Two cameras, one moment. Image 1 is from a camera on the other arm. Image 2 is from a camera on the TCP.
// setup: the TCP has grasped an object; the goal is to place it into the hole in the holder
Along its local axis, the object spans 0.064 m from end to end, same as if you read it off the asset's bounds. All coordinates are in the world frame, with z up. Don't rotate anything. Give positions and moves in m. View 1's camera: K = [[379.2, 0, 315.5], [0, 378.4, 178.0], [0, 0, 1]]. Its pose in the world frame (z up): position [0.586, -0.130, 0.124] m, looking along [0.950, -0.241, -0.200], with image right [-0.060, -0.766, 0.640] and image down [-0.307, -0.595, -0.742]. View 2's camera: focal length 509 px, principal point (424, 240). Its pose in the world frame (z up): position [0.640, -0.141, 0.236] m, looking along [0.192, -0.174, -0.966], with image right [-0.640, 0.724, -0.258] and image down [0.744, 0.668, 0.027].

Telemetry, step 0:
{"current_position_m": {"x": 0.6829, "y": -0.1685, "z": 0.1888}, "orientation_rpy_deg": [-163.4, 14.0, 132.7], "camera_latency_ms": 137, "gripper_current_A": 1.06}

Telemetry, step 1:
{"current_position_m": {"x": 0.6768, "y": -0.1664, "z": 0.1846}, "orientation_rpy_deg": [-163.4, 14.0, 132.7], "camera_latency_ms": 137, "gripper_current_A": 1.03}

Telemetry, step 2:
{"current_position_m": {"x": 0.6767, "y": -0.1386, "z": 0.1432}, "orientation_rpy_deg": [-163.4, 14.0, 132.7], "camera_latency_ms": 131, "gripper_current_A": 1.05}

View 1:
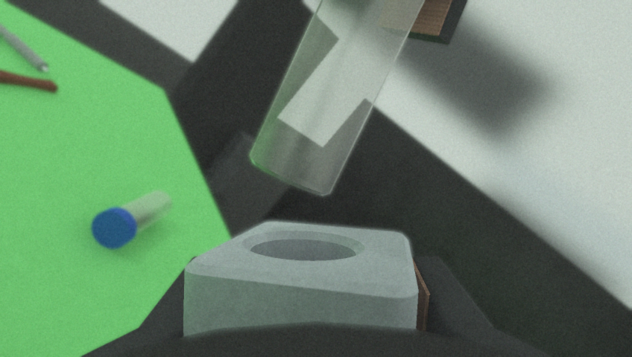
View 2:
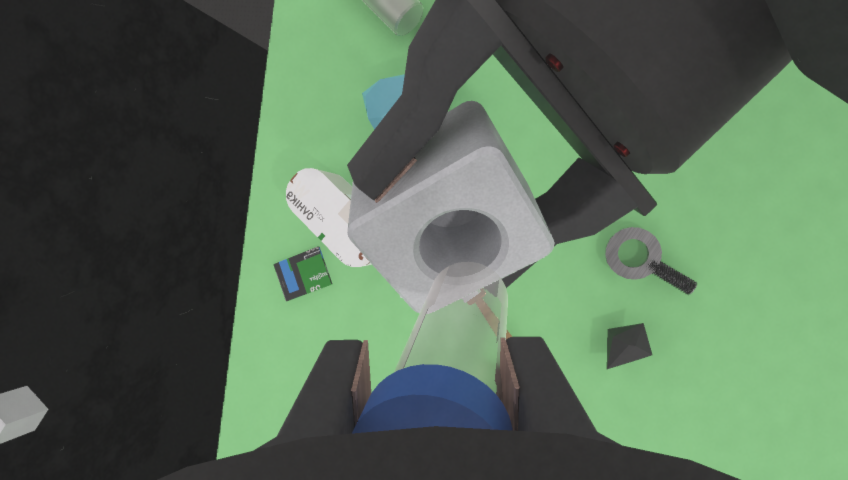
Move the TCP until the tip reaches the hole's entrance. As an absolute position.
{"x": 0.6698, "y": -0.1497, "z": 0.1349}

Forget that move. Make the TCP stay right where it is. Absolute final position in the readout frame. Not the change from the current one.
{"x": 0.6767, "y": -0.1386, "z": 0.1432}

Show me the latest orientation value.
[-163.4, 14.0, 132.7]
